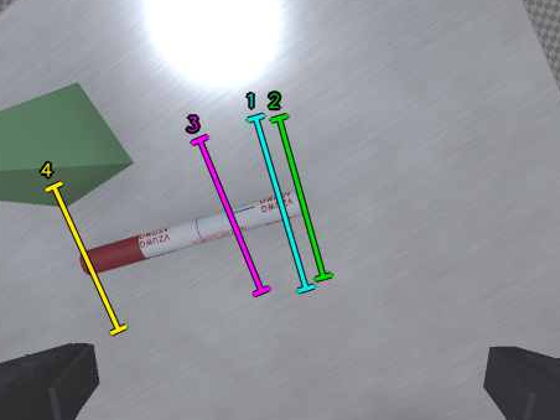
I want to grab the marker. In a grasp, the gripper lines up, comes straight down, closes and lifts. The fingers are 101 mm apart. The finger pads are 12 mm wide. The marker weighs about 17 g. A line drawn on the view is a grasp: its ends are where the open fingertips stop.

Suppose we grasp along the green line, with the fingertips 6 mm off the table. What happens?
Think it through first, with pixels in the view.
Open fingertips: (279, 118) and (323, 277)
Way in: clear.
The fingers overlap it by 10 mm from their tips.
Width at the pads: 15 mm
Once gripped, the pads press on it head-on.
Weight: about 17 g
Center of mass: (189, 233), 69 mm horizontally from the middle of where it's gripped
The pads can hold that.
Answer: It's held firmly, and lifts cleanly.
